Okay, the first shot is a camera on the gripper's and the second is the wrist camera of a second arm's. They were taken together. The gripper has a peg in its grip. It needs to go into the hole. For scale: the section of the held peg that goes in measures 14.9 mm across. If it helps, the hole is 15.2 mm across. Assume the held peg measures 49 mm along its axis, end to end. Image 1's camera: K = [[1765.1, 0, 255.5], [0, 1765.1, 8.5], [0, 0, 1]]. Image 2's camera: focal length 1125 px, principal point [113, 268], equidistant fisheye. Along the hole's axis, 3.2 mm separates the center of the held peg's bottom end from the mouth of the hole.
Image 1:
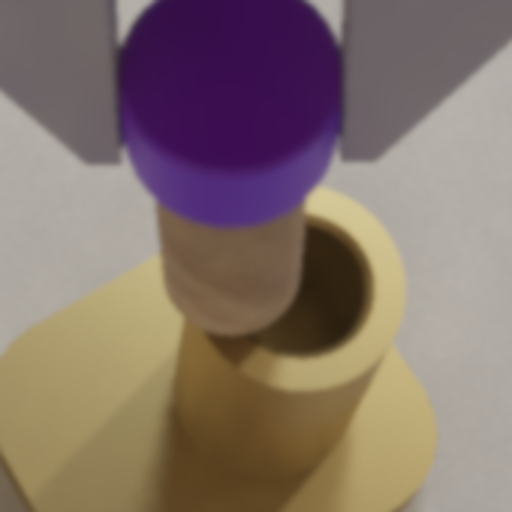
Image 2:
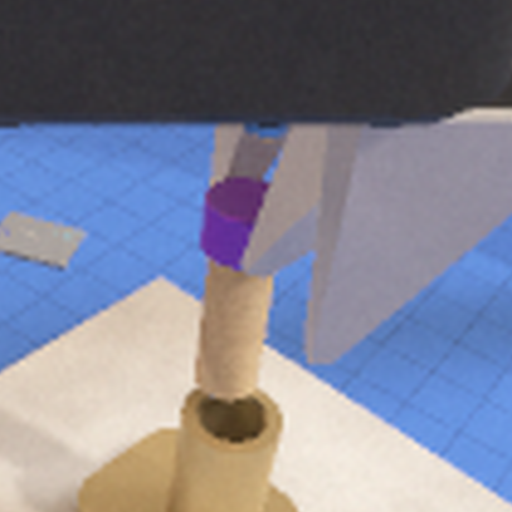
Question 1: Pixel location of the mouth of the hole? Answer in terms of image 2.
[232, 415]
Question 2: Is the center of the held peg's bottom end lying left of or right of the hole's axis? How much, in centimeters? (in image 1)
0.8 cm left
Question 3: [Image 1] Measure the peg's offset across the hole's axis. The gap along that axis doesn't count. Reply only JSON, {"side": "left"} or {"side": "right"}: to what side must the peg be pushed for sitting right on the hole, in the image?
{"side": "right"}
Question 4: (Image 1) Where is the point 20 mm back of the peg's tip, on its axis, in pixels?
[230, 200]
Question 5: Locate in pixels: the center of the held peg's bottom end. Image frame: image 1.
[231, 271]
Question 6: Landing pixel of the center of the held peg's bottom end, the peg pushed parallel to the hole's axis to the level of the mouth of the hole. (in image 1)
[228, 281]
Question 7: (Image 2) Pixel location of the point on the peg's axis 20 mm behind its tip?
[235, 312]
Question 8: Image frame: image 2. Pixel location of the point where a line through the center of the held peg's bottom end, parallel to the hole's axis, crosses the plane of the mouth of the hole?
[223, 392]
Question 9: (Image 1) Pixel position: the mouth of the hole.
[299, 284]
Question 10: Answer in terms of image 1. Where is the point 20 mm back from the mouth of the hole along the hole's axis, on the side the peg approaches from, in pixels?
[321, 216]
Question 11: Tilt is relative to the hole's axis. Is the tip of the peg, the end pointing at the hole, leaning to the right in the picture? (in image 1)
Yes
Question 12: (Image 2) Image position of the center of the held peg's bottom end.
[225, 382]
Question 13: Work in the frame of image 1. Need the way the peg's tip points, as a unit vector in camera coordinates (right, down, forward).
[-0.01, 0.48, 0.88]
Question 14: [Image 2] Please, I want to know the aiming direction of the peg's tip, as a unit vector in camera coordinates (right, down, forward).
[-0.05, 0.84, 0.54]
